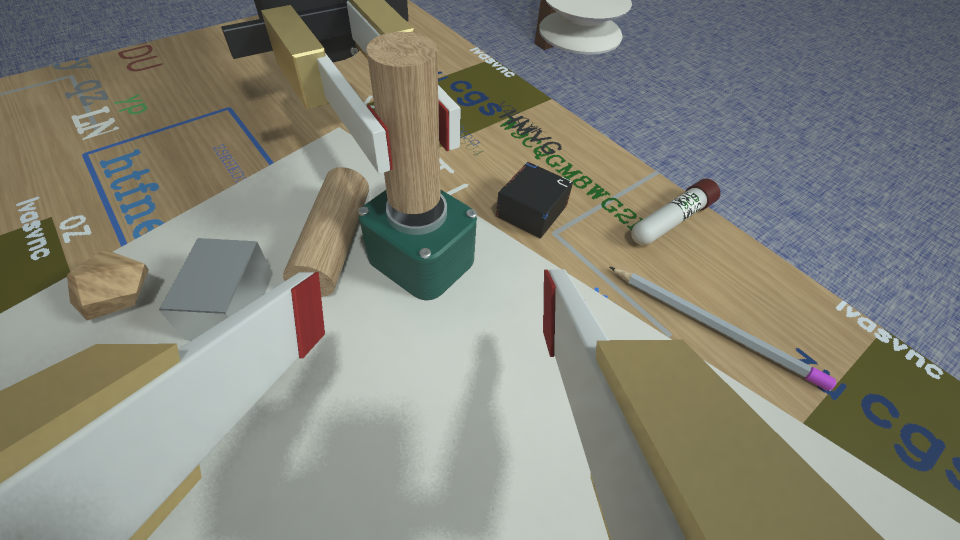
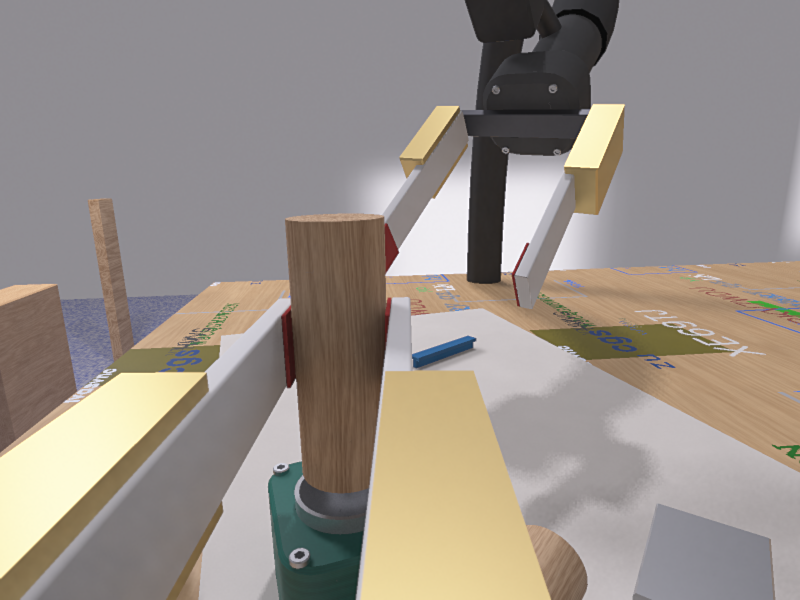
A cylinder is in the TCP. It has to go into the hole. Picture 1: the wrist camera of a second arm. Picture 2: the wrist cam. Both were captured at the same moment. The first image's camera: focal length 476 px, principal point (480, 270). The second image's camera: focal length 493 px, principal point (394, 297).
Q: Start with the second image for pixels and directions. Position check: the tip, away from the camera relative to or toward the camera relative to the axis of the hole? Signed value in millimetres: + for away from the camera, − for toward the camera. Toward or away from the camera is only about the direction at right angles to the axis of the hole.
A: -0.9

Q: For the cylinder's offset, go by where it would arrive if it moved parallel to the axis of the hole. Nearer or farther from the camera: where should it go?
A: farther

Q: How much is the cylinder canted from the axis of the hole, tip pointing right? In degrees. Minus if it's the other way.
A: 0

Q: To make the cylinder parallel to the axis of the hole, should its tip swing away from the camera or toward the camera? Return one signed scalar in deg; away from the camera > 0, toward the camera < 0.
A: 0

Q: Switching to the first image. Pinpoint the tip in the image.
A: (414, 195)

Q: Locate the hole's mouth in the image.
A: (416, 206)

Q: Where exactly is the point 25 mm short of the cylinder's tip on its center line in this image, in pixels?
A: (411, 158)

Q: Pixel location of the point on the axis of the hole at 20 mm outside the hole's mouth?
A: (414, 178)

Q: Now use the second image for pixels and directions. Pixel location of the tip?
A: (346, 466)

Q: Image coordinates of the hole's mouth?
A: (345, 485)

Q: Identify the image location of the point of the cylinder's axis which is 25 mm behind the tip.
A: (343, 395)

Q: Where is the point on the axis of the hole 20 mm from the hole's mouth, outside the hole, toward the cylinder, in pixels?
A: (343, 431)

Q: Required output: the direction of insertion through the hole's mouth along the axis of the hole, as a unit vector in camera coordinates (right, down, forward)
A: [0.02, 0.97, 0.24]

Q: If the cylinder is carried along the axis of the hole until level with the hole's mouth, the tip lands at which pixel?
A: (347, 487)

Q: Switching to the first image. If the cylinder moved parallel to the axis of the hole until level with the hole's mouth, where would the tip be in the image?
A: (414, 205)
